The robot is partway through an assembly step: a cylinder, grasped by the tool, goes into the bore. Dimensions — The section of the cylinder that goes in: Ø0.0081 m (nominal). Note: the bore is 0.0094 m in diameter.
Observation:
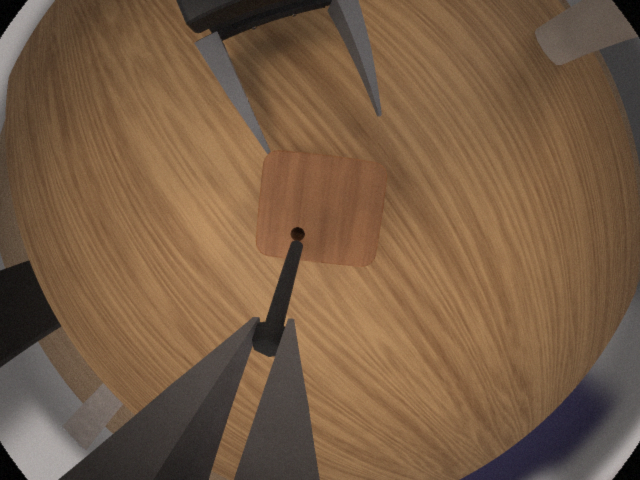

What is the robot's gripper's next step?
Tilt the cylinder's back end 4.5 degrees right and 20.8 degrees up in the image, pivoting on its leading end. Shift the cylinder 5.9 mm up in the image. Then guide it straight in.
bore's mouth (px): x=297, y=234
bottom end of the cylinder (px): x=296, y=245
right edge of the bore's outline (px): x=304, y=234
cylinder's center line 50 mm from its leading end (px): x=279, y=305
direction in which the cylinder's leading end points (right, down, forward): [0.08, -0.52, 0.85]
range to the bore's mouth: 15.4 cm
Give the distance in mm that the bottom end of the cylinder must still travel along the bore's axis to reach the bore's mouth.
Hard to tell from nearly end-on: probably 0 to 12 mm. A look from the side would settle it.
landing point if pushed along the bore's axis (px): x=298, y=242
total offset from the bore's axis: 5.9 mm
